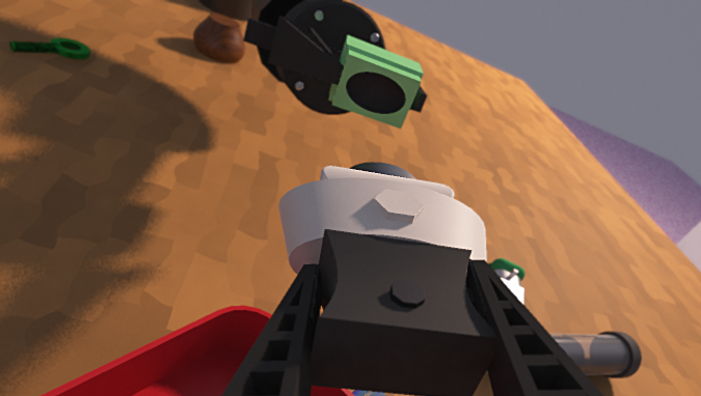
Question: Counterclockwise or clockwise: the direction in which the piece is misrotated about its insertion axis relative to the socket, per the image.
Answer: counterclockwise

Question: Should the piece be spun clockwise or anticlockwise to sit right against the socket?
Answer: clockwise

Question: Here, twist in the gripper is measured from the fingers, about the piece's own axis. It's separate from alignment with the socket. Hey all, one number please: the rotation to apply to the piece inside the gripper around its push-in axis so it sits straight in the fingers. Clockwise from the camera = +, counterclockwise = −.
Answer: -13°

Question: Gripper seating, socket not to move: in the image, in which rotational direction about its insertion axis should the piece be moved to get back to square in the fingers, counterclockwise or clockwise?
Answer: Counterclockwise

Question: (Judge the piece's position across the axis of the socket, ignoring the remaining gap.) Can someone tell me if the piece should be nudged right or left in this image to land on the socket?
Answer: It should be nudged right.

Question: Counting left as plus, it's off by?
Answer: 2 mm

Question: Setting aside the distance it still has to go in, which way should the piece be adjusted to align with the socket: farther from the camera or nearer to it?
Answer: Nearer

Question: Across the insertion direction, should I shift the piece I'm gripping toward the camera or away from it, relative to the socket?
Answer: I should shift it toward the camera.

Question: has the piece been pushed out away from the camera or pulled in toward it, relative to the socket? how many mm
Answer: pushed out away from the camera, 7 mm
